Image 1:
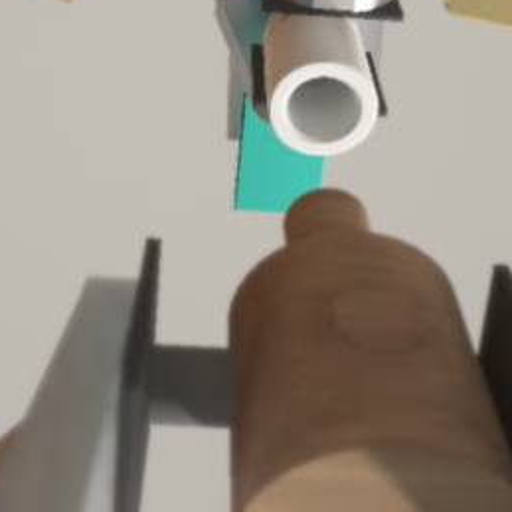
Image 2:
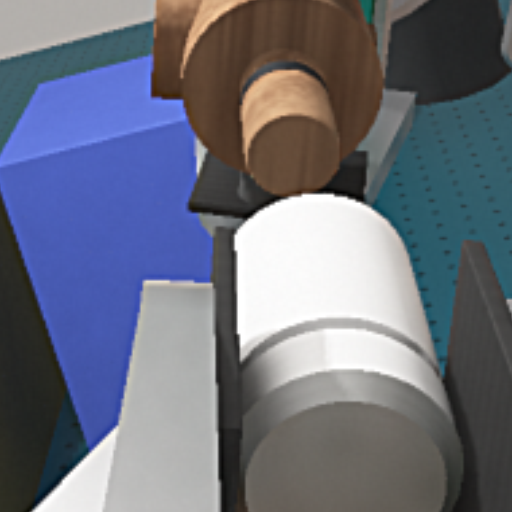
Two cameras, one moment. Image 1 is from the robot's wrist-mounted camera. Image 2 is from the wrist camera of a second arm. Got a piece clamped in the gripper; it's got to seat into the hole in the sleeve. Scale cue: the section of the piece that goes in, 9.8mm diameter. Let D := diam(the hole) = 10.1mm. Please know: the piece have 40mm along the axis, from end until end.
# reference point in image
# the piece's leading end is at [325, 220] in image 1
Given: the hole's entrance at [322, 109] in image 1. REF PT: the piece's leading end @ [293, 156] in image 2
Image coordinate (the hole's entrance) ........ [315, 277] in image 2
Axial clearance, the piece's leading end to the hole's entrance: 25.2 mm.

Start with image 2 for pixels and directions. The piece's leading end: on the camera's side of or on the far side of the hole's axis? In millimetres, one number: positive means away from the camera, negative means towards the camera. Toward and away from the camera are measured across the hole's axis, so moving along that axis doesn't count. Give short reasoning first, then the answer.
Image 2: leading end at [293, 156], hole at [315, 277]
Image 1: leading end at [325, 220], hole at [322, 109]
Let g be the gap along the axis, d the offset away from image 2's camera, and s the offset to the right in image 2
s ≈ -0.5 mm
In image 2 it looks 11.9 mm out along the axis: 0.53 g - 0.85 d = 11.9
In image 1 it looks -1.8 mm across the axis (right is positive): -0.89 d + 0.45 s = -1.8
Solving: g = 25.3 mm, d = 1.8 mm
So: 1.8

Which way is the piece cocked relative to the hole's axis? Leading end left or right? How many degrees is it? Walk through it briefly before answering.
Leading end at [293, 156]
30 mm back along its center line: [275, 41]
If it were straight, that would be at [278, 46]
The difference has a component of 2.8 px left
At about 8.08 px/mm, that's 2.8 / 8.08 = 0.3 mm
Its back end leans asin(0.3 / 30) = 1° that way, so its leading end points right
So: Right, 1°

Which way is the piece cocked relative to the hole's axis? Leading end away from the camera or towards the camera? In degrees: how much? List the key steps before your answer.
Leading end at [293, 156]
30 mm back along its center line: [275, 41]
If it were straight, that would be at [278, 46]
The difference has a component of 5.7 px towards the camera
At about 7.54 px/mm, that's 5.7 / 7.54 = 0.8 mm
Its back end leans asin(0.8 / 30) = 2° that way, so its leading end points away from the camera
So: Away, 2°

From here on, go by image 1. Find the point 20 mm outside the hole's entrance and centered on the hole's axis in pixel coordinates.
[336, 194]

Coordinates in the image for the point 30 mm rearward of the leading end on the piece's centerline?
[362, 442]

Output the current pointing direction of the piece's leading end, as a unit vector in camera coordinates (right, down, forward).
[0.00, -0.45, 0.89]

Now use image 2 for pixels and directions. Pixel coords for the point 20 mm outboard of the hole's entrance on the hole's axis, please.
[299, 163]

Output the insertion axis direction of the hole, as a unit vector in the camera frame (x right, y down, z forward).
[0.01, 0.29, -0.96]

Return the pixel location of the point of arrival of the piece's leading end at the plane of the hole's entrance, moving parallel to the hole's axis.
[312, 296]

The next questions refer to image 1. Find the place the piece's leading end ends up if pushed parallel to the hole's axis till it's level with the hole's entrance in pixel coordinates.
[309, 109]

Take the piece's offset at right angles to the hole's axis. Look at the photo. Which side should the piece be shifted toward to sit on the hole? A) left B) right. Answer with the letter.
B
